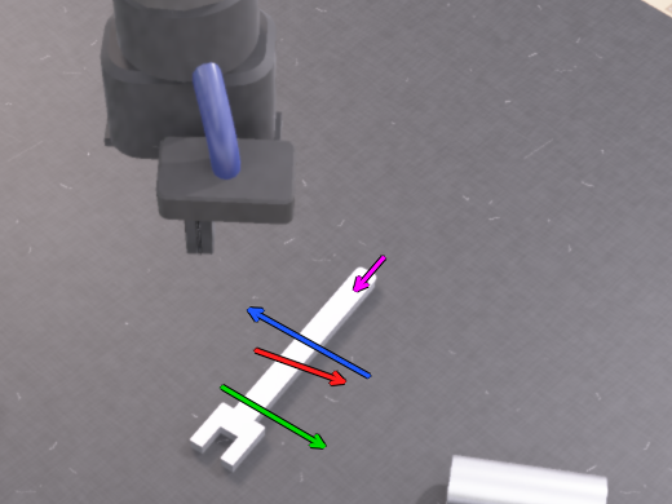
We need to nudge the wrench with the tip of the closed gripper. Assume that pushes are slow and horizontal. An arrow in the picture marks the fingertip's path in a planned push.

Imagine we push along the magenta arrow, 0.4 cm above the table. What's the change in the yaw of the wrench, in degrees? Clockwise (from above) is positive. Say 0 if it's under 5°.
0
